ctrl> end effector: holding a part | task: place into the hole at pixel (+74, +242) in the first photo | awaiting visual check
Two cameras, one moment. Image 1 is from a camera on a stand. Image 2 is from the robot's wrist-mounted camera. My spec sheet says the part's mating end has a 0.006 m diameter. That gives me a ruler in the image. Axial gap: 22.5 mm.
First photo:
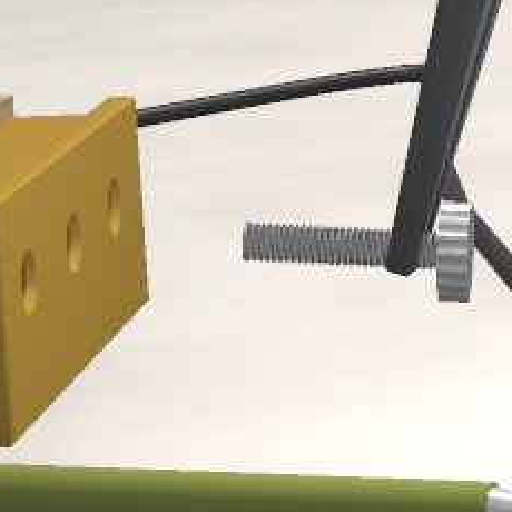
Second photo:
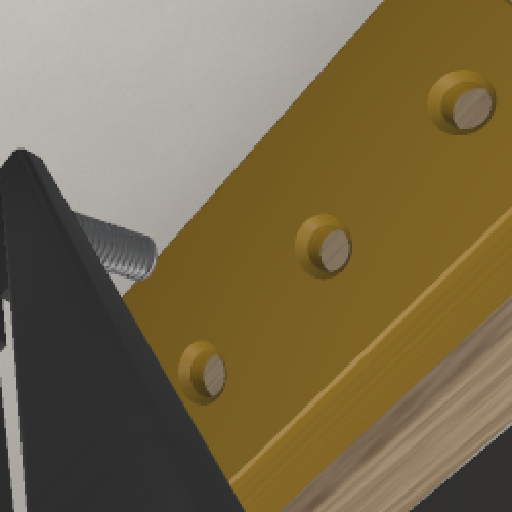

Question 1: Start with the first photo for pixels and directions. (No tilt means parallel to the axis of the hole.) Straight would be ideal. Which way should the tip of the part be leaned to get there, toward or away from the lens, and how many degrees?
Away from the lens, 3.0°

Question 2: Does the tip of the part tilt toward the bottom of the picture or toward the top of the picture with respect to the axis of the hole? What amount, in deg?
4.4° up

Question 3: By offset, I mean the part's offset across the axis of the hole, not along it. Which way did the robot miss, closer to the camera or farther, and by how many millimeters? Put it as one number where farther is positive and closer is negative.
+13 mm

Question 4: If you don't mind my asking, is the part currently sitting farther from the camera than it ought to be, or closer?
farther
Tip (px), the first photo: (244, 241)
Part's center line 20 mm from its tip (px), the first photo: (380, 248)
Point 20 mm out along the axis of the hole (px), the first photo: (210, 238)
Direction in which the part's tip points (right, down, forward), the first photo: [-0.99, -0.03, 0.15]
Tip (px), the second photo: (142, 258)
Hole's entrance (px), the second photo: (322, 246)
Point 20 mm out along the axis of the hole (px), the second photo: (228, 212)
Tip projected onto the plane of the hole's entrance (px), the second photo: (251, 290)
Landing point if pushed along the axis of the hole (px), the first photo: (95, 245)

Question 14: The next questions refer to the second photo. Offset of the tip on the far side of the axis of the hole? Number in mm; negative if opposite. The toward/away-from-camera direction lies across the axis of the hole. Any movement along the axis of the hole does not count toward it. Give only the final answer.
9

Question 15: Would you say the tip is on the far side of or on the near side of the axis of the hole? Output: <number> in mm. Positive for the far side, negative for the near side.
9

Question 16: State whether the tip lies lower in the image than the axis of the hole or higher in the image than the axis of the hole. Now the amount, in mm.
9 mm lower

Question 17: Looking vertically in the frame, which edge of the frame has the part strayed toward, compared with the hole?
The bottom edge
